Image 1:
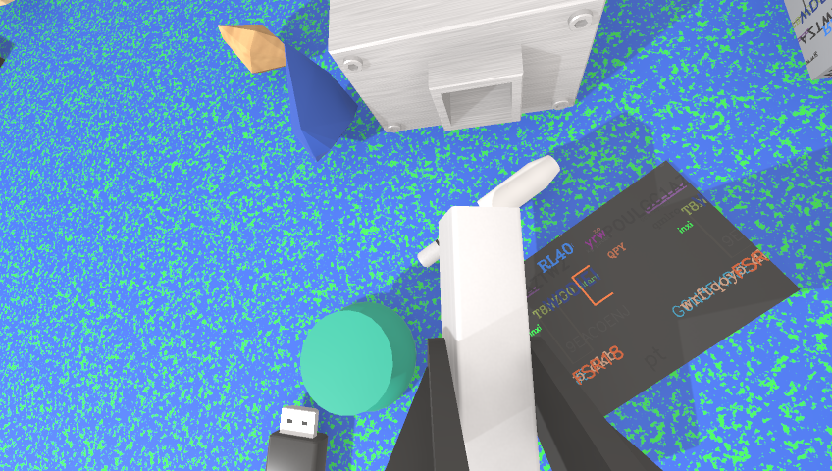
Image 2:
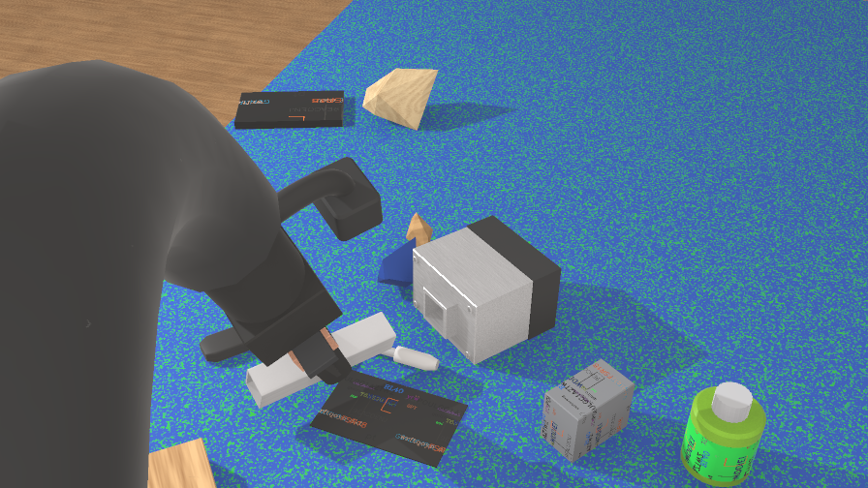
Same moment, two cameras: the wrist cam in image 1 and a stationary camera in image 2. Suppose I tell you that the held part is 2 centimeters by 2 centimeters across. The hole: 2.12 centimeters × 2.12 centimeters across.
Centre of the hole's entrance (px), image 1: [478, 106]
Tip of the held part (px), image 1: [476, 215]
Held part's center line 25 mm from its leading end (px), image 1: [480, 299]
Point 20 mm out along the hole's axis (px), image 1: [481, 164]
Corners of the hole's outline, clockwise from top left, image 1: [440, 93], [512, 82], [512, 118], [451, 126]
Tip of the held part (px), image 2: [386, 330]
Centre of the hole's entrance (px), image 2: [434, 313]
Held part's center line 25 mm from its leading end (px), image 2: [353, 344]
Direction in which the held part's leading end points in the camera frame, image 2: [0.83, -0.33, 0.46]
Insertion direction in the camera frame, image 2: [0.83, -0.33, 0.46]
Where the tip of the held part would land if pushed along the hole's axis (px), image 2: [432, 309]
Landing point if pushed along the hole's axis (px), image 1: [470, 105]
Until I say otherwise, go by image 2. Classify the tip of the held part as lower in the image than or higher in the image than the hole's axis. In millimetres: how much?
2.8 mm higher
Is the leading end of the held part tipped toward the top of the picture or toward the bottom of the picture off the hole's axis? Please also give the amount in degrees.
0°
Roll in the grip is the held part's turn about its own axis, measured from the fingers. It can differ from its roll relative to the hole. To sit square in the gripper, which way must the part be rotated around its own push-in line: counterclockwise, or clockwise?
It must be rotated counterclockwise, by 8 degrees.
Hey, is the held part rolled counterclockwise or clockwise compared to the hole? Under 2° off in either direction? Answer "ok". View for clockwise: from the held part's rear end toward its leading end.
Clockwise
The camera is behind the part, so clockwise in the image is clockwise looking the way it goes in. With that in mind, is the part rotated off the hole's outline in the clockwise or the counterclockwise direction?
It's rotated off in the clockwise direction.
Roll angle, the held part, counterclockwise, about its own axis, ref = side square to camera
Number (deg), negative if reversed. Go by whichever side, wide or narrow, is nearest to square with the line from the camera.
21
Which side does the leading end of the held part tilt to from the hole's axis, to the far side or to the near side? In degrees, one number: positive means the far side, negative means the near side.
0
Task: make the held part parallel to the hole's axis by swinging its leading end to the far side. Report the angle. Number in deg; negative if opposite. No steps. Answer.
0
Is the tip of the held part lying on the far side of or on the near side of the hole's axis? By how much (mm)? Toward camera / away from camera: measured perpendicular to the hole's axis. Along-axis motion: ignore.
0.6 mm to the far side
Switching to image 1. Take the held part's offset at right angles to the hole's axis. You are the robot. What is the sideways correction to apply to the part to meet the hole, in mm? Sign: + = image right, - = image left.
+2.5 mm
